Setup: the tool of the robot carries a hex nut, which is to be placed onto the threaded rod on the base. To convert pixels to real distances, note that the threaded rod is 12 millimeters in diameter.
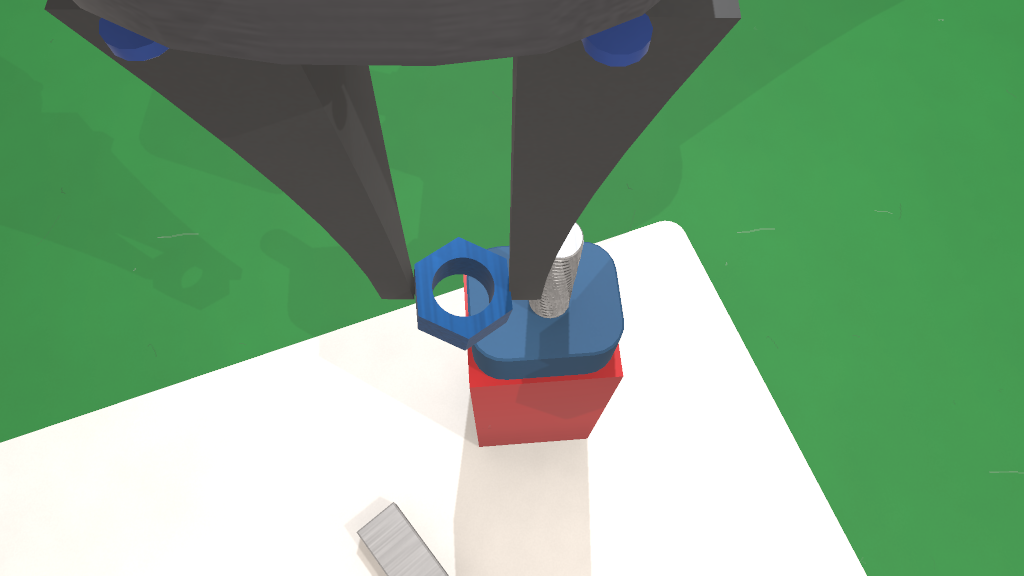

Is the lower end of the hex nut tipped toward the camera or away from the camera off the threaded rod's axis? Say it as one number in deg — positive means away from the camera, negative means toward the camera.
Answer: +4
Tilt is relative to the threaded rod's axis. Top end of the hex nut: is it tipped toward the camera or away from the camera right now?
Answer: toward
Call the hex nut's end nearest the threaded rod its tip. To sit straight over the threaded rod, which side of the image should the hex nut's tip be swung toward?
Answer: Right
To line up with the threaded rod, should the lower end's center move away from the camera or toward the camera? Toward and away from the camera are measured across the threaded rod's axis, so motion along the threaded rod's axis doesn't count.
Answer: away
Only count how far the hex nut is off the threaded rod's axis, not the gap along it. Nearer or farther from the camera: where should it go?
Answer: farther
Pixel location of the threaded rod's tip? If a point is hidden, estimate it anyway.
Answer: [559, 236]
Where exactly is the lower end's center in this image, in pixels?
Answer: [460, 301]
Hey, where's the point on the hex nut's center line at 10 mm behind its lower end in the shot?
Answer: [463, 286]
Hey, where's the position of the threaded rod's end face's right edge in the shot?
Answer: [583, 237]
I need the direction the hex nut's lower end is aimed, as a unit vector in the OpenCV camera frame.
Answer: [-0.14, 0.33, 0.93]
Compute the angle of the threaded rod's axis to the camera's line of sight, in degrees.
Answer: 28
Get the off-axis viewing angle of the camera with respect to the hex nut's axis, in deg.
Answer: 18
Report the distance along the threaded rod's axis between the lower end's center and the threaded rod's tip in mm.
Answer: 3 mm
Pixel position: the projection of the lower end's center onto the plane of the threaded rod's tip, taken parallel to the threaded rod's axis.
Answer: [460, 306]
